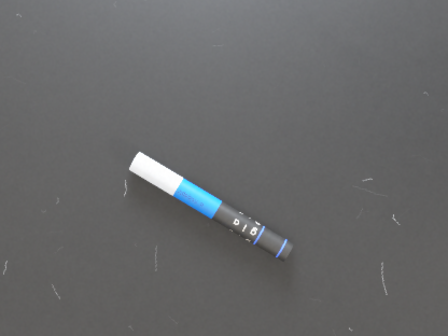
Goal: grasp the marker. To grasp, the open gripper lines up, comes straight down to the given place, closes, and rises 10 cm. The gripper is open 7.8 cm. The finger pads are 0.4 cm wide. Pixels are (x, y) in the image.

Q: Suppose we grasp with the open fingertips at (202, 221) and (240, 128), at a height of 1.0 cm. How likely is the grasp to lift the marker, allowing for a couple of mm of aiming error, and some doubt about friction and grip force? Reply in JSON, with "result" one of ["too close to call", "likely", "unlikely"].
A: {"result": "too close to call"}
